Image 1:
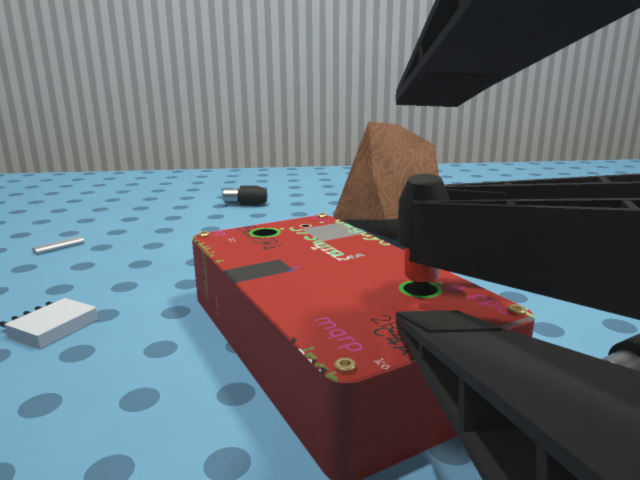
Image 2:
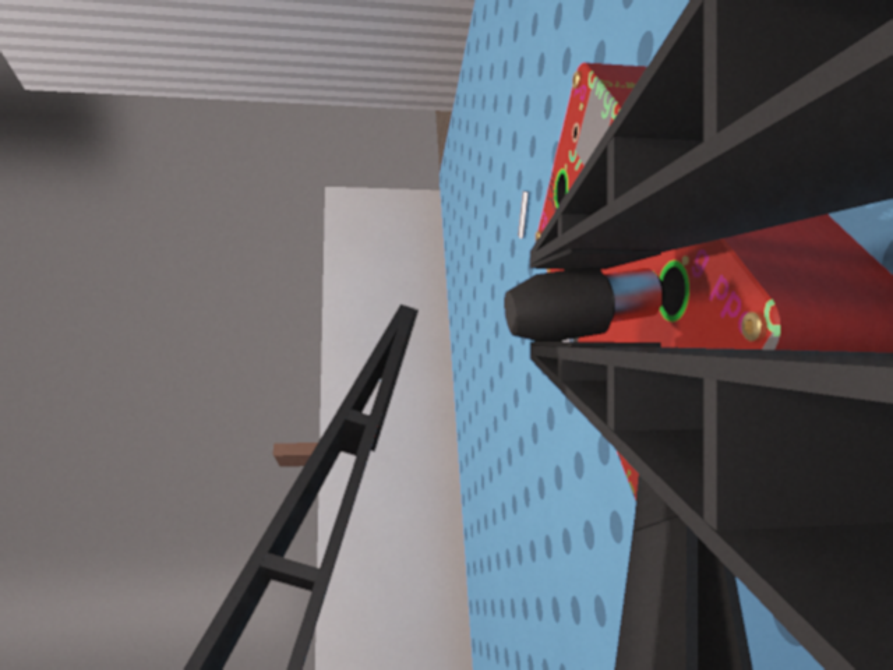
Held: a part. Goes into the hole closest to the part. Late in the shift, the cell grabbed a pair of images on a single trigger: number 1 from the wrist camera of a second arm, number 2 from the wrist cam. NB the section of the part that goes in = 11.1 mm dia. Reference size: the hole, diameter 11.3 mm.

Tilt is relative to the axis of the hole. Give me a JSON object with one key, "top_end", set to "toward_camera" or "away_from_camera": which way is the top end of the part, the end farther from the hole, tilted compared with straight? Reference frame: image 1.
{"top_end": "toward_camera"}

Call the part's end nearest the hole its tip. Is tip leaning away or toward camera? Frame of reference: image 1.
away

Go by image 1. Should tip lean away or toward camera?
toward
